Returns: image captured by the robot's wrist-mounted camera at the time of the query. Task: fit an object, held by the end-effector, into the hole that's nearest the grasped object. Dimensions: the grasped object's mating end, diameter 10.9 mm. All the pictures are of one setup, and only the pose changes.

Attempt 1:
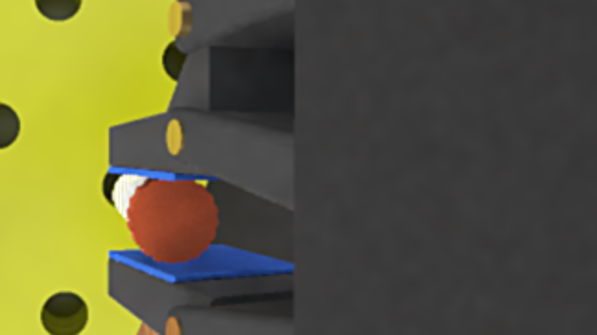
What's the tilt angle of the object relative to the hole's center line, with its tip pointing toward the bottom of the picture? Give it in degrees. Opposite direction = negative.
0
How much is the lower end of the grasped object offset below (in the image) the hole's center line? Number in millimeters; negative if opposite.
0.0
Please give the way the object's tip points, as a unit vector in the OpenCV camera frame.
[-0.16, 0.00, 0.99]

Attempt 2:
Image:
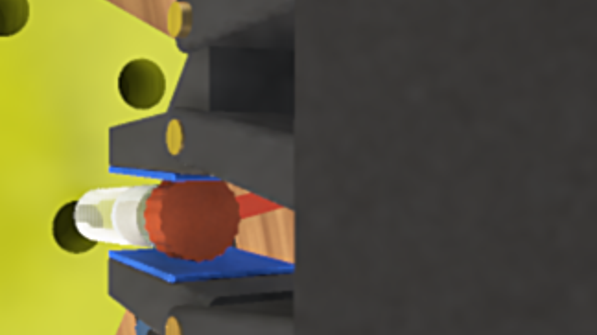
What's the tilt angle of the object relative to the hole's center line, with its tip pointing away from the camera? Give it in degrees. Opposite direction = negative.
3
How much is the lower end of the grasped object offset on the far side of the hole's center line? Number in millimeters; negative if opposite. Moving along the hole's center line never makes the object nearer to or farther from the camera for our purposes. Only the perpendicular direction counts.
1.2
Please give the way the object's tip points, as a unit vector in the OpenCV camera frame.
[-0.38, 0.09, 0.92]

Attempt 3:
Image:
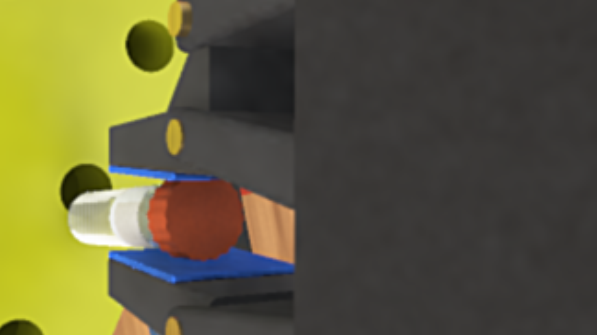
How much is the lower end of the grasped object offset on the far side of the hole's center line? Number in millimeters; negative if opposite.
1.6
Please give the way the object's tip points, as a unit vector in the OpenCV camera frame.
[-0.42, 0.10, 0.90]

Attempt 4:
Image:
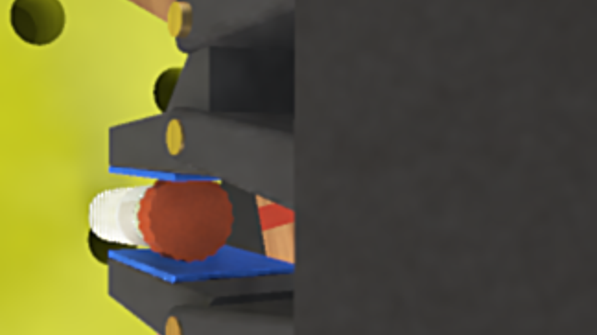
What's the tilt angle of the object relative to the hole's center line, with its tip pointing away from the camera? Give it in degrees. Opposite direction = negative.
8
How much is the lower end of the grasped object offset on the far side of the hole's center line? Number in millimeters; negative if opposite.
-2.2
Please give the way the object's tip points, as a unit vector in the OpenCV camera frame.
[-0.31, 0.09, 0.95]

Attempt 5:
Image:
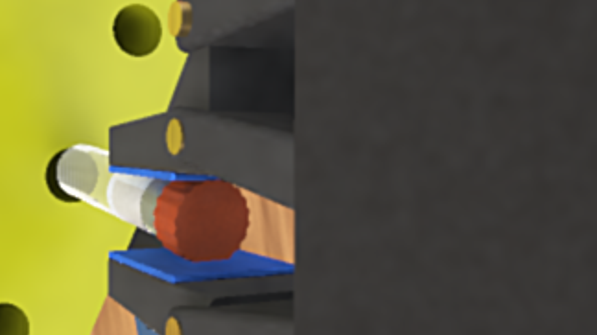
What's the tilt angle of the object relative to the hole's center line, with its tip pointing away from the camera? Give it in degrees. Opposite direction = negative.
-5
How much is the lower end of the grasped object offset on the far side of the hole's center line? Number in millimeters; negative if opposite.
0.5
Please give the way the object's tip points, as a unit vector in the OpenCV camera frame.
[-0.49, -0.11, 0.87]
